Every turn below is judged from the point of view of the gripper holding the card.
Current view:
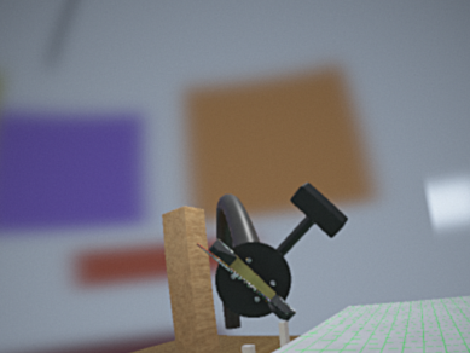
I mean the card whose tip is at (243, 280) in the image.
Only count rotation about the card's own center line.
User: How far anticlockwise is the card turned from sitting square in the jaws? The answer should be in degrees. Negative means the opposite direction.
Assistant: -5
